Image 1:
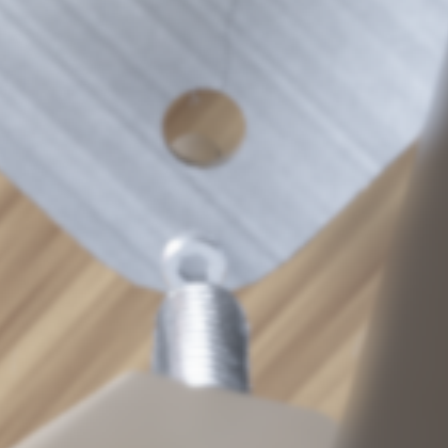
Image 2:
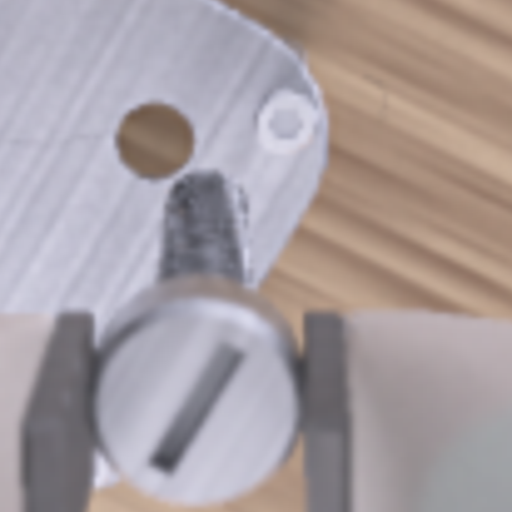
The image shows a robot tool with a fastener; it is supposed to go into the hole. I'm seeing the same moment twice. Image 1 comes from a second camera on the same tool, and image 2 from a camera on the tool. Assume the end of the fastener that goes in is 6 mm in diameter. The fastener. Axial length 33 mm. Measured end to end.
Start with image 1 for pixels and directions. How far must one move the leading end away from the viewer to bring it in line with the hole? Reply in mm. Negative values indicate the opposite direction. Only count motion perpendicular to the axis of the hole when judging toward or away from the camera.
-5
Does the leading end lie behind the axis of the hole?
yes
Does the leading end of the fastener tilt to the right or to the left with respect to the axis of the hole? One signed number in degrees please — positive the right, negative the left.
1
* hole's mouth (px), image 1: [203, 128]
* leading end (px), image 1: [201, 323]
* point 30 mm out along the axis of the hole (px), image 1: [207, 323]
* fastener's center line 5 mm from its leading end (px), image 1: [200, 365]
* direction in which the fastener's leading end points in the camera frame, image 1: [0.04, -0.18, 0.98]
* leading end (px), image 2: [206, 207]
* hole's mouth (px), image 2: [155, 141]
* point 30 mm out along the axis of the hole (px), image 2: [128, 264]
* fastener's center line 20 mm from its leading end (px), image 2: [201, 315]
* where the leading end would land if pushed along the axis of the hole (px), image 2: [214, 130]
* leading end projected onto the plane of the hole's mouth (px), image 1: [200, 188]
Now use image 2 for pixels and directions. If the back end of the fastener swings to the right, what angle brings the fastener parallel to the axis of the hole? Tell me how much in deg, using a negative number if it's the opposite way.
-1
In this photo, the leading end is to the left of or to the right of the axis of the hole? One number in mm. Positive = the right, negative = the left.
5
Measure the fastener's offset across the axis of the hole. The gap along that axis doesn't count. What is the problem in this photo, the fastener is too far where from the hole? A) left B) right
B
